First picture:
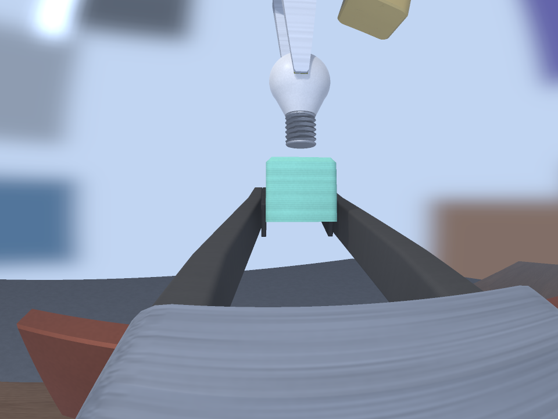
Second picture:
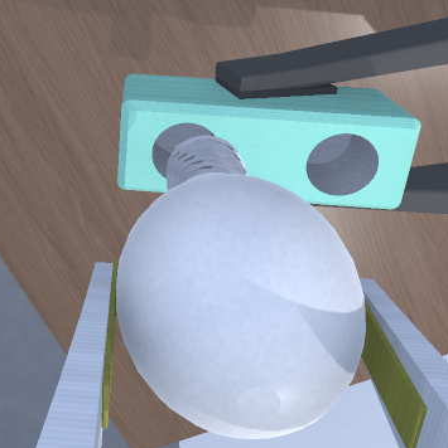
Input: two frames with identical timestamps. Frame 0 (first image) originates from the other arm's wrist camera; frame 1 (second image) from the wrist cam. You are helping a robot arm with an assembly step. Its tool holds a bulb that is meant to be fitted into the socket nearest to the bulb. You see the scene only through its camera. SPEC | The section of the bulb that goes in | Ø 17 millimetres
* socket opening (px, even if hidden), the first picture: [290, 176]
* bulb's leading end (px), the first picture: [300, 145]
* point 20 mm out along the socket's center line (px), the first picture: [290, 140]
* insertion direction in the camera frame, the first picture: [0.00, 1.00, -0.04]
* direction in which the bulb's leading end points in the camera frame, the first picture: [0.00, 1.00, -0.04]
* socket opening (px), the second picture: [186, 154]
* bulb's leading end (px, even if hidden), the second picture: [204, 168]
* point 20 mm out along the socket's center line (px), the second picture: [193, 197]
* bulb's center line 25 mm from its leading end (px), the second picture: [220, 239]
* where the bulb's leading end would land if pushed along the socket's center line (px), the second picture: [196, 135]
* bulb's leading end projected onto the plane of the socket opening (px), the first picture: [301, 176]
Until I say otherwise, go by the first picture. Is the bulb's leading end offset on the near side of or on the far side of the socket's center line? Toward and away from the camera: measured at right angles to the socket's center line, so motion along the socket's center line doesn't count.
near side
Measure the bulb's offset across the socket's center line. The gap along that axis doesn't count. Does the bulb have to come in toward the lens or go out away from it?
out
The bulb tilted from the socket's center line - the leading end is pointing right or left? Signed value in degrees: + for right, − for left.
0.0
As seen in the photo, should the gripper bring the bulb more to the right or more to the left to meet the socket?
It should bring it more to the left.
